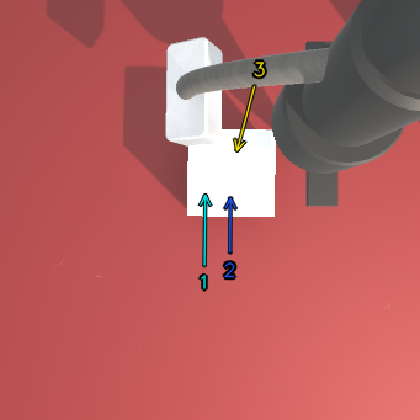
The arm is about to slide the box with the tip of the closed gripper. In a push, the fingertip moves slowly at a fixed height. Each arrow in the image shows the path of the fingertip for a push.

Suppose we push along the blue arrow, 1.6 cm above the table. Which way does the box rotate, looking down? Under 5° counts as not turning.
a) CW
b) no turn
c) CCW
b
